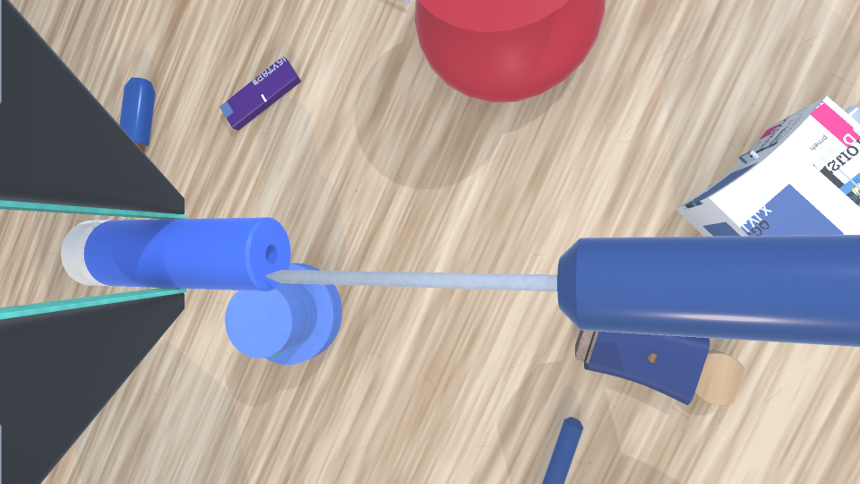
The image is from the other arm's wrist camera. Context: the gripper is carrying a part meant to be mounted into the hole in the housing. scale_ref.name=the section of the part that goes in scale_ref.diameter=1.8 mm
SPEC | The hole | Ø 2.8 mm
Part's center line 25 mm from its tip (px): (435, 280)
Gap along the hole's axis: 0.6 mm
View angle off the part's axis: 48.8 degrees
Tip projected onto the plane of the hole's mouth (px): (262, 276)
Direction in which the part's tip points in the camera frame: [-0.93, 0.01, 0.38]
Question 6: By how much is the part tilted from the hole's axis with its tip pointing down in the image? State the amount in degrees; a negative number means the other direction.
0.1
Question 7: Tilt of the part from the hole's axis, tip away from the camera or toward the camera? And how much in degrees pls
6.0 degrees away
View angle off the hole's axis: 55.3 degrees
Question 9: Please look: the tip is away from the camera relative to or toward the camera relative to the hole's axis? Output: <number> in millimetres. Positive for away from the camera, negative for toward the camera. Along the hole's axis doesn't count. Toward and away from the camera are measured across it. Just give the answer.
-2.0
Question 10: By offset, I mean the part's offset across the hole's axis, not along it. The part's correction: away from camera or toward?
Away from the camera.
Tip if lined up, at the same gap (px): (275, 254)
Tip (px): (266, 276)
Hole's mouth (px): (271, 254)
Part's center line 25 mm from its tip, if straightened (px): (441, 280)
